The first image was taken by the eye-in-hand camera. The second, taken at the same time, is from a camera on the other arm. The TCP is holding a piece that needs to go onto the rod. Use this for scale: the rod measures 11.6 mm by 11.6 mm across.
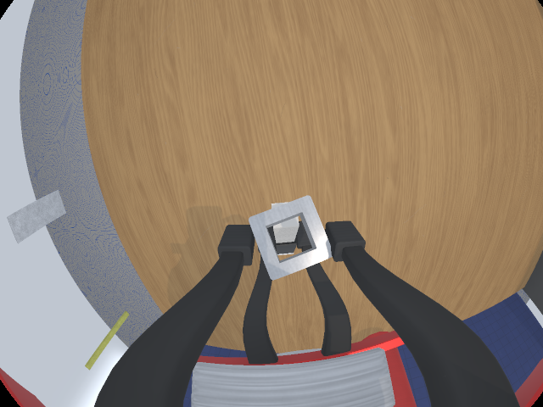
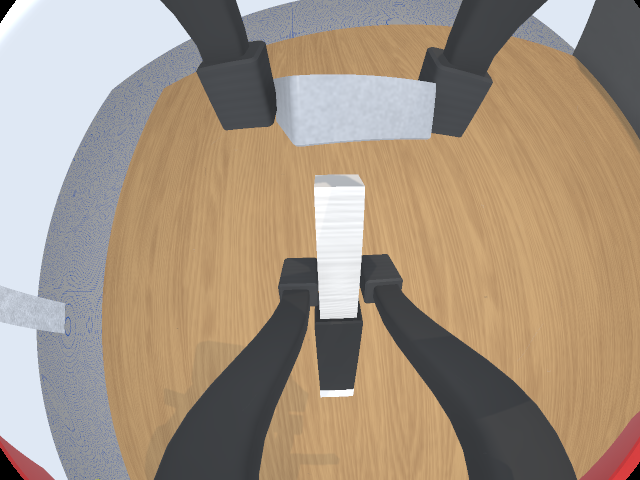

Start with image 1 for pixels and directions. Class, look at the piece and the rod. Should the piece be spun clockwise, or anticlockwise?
clockwise
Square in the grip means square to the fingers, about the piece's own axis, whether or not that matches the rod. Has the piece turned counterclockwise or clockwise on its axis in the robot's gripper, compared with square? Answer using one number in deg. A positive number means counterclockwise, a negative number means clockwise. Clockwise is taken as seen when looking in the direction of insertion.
19
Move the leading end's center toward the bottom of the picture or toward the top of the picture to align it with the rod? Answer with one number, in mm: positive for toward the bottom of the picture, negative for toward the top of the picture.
-13.4
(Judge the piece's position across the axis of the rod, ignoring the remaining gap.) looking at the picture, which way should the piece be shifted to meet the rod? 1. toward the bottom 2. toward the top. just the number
2
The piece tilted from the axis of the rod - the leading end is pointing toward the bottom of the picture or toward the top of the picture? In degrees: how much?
Up, 9°
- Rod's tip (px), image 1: (284, 214)
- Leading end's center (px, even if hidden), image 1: (289, 238)
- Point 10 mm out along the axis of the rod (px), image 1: (285, 207)
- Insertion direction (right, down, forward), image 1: [0.03, 0.36, 0.93]
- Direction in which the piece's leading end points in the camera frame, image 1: [0.02, 0.21, 0.98]
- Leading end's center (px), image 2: (344, 125)
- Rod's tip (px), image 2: (338, 180)
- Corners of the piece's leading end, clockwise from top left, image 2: (275, 121), (371, 115), (433, 139), (294, 148)
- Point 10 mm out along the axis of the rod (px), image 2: (337, 139)
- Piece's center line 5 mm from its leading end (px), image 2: (344, 98)
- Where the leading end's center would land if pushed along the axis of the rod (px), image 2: (344, 197)
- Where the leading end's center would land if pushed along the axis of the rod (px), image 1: (288, 244)
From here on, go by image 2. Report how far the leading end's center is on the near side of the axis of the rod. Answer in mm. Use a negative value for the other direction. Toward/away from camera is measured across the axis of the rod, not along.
13.4
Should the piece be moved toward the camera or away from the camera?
away from the camera
